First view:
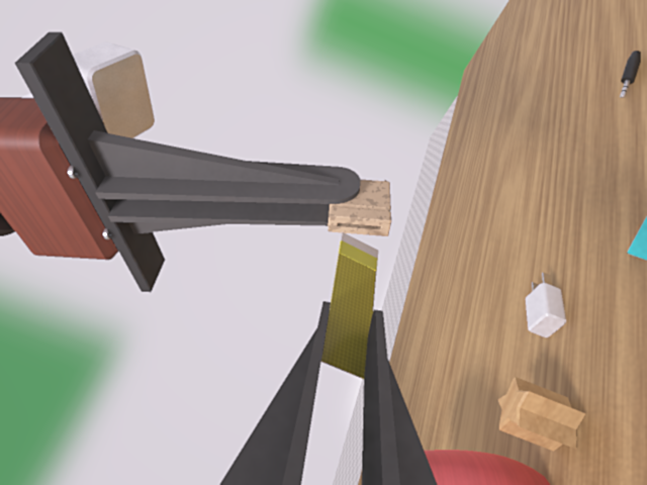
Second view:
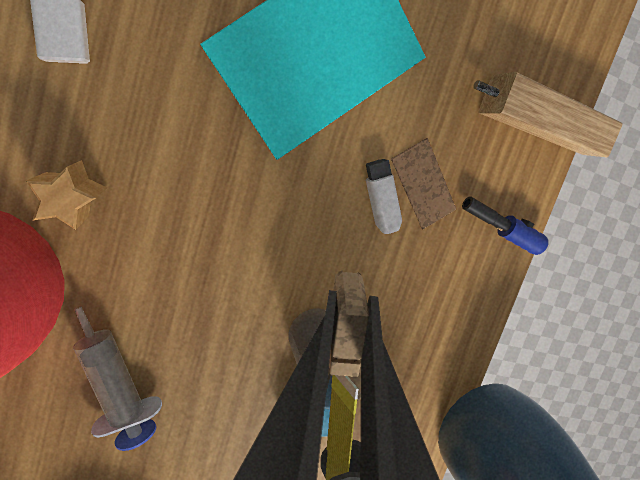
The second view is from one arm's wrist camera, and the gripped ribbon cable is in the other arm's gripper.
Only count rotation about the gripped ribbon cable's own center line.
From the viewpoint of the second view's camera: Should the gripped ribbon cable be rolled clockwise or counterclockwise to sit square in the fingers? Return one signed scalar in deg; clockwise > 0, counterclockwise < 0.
24

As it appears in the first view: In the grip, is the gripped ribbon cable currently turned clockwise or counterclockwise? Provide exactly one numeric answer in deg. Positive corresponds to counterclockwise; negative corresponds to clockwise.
-24

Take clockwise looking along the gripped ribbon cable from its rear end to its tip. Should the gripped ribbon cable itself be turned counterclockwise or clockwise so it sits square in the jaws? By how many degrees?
counterclockwise, 24°

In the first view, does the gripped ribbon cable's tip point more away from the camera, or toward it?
away
